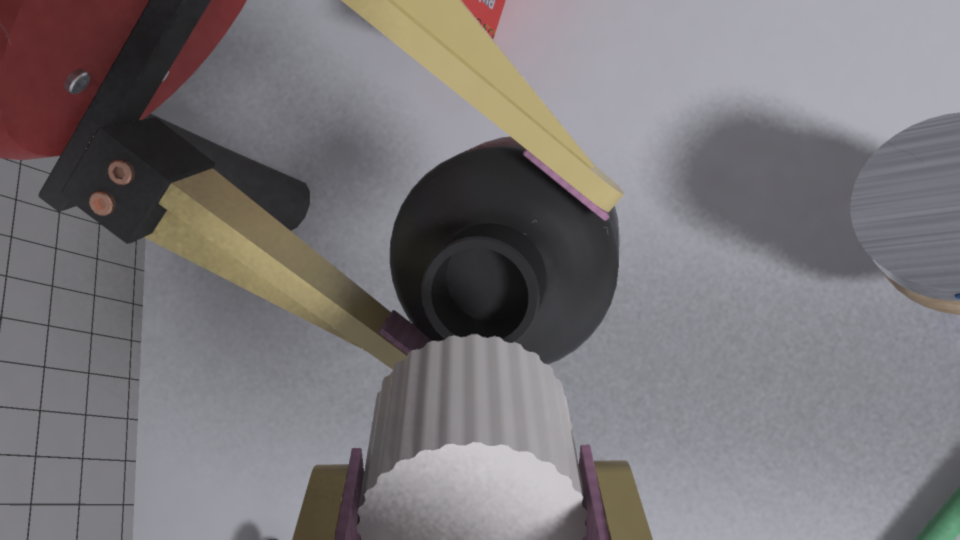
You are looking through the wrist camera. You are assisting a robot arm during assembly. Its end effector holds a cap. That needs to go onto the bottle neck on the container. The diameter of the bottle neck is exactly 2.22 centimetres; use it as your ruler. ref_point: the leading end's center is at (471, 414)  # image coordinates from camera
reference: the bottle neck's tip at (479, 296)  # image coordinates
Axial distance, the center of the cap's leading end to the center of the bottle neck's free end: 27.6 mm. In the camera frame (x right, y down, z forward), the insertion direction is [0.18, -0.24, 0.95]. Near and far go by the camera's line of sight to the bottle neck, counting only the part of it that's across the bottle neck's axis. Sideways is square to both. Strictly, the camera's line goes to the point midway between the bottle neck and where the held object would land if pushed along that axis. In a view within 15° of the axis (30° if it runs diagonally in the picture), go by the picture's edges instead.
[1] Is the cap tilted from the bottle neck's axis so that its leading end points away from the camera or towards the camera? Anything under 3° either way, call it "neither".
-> Towards
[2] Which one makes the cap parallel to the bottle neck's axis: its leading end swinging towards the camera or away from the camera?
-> Away
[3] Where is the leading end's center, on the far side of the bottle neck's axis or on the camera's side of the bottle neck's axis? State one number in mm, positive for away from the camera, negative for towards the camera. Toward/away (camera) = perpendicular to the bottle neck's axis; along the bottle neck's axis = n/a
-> 7.4
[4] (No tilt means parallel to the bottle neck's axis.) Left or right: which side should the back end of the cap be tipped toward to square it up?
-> Left
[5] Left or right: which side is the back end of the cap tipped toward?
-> Right
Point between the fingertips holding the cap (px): (471, 477)
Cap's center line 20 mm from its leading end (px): (472, 517)
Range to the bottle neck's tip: 13.6 cm
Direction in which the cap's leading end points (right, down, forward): [-0.02, -0.49, 0.87]
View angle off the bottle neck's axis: 19°
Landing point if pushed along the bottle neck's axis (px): (499, 350)
